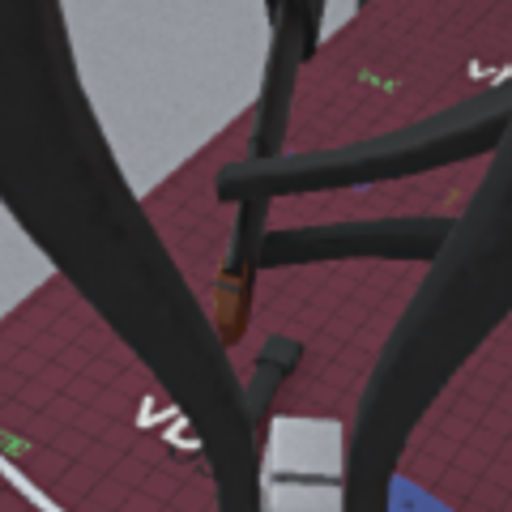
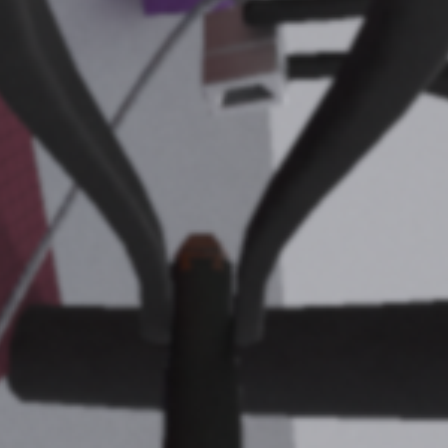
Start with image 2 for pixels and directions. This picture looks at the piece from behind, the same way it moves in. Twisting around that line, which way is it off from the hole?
Clockwise.

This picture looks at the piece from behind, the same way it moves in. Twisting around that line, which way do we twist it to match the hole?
Counterclockwise.

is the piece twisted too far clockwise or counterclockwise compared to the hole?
clockwise

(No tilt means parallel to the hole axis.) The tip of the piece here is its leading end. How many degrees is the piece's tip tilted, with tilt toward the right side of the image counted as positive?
-2°

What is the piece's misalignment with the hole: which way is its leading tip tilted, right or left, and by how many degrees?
Left, 2 degrees

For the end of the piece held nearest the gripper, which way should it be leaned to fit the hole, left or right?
left

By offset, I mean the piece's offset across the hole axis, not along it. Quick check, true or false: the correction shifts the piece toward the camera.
True

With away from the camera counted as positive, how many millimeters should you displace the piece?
-12 mm

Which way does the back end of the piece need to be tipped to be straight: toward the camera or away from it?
The back end needs to be tipped away from the camera.

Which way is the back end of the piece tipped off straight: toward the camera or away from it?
The back end is tipped toward the camera.

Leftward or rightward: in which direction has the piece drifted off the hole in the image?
Leftward
